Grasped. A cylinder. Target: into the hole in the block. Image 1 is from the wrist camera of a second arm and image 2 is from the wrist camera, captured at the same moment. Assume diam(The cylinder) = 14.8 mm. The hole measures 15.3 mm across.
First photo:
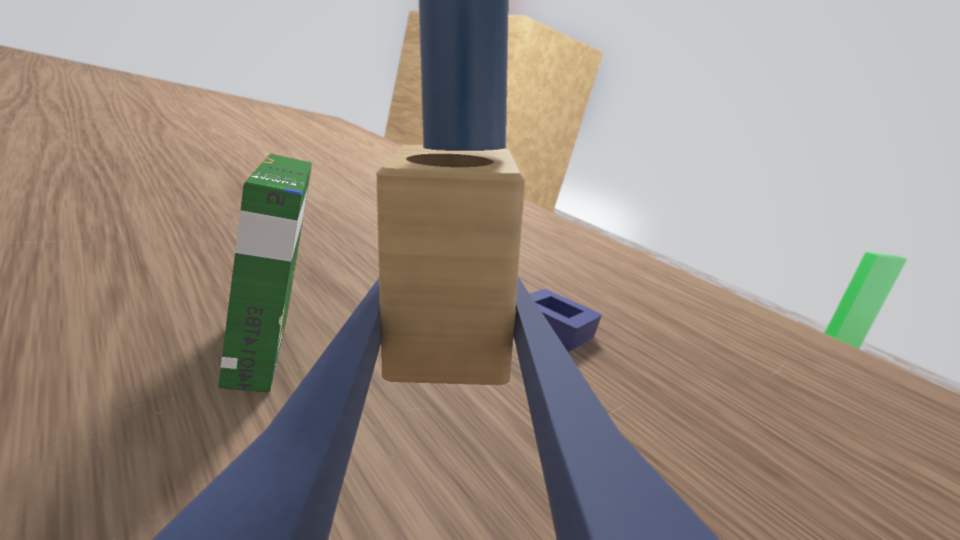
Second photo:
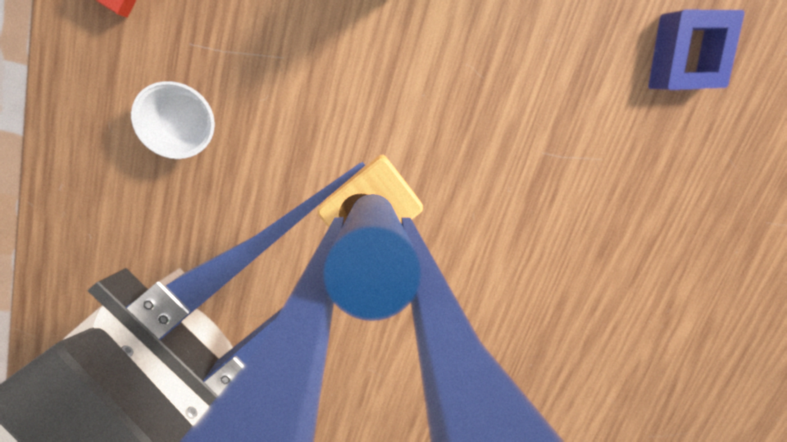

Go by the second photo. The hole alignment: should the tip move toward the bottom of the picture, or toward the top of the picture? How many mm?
0 mm
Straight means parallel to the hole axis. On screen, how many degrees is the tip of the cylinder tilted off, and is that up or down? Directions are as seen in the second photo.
3°, down
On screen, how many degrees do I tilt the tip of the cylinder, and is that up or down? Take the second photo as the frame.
3°, up
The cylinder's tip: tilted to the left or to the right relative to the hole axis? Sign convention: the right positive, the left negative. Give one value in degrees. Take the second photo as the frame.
-1
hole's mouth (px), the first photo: (450,159)
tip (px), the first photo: (464,147)
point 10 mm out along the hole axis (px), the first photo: (451,99)
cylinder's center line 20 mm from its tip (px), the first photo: (463,24)
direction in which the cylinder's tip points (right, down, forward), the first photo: [0.00, 0.95, 0.31]
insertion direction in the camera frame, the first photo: [-0.04, 0.93, 0.35]
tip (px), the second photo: (372,215)
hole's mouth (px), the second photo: (360,215)
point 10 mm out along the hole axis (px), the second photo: (359,220)
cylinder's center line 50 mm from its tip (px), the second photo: (372,241)
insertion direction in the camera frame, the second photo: [-0.04, -0.19, 0.98]
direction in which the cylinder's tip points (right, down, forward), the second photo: [-0.05, -0.13, 0.99]
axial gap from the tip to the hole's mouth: 2 mm
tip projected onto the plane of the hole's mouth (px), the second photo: (372,214)
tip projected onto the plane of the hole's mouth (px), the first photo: (464,157)
